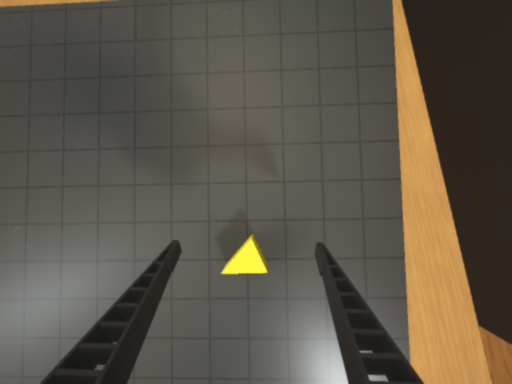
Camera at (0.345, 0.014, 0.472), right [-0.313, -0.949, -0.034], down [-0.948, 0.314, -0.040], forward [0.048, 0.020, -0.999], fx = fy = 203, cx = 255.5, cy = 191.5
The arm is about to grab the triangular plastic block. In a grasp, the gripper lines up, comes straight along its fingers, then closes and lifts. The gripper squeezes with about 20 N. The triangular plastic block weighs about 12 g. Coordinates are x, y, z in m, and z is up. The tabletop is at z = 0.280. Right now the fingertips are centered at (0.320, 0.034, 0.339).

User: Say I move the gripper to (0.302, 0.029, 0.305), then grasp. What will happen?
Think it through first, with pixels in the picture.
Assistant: Open fingertips: (208, 255) and (316, 257)
Their height above the table: 0.025 m
Way in: clear.
The fingers overlap it by 0.003 m from their tips.
They meet a corner or a slope.
That's too steep for friction to hold.
Answer: It slips out of the fingers as they lift.

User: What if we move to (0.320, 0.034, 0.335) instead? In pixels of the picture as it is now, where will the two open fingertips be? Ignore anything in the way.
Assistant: (183, 244) and (313, 246)

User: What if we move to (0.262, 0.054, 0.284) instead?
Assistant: (202, 298) and (298, 301)
